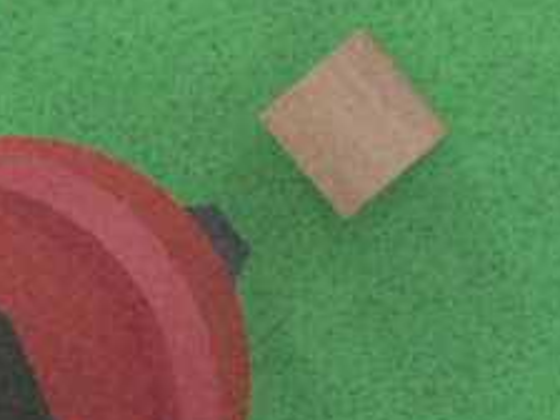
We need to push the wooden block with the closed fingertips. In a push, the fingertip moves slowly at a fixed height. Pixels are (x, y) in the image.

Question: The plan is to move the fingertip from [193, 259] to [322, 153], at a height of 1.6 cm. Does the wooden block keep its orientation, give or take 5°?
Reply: Yes

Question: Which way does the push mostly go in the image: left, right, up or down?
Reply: right
